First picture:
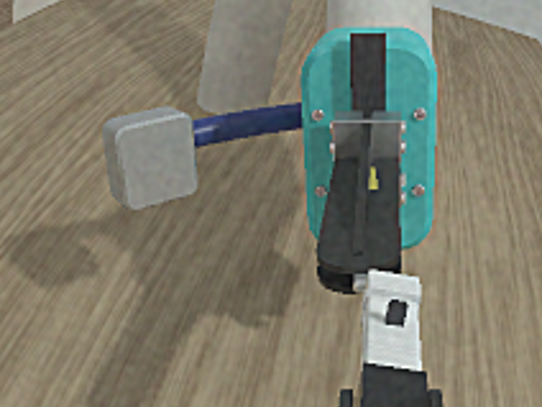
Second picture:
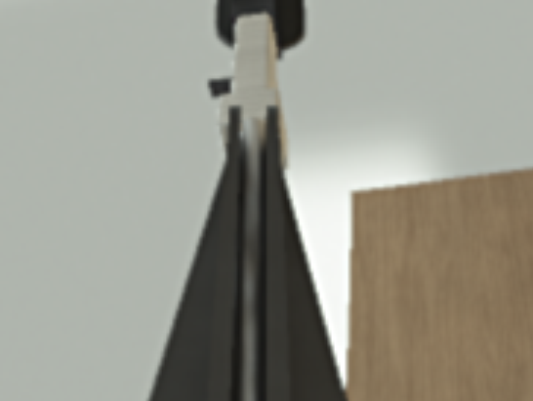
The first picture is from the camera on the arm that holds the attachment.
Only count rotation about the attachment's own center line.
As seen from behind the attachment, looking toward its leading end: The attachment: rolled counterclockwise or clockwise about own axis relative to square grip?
Clockwise
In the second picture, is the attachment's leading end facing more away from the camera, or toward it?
Toward
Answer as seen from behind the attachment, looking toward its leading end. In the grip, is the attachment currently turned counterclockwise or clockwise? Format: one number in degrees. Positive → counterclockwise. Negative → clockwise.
-11
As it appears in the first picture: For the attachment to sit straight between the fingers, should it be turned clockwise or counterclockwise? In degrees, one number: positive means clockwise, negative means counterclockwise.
-11
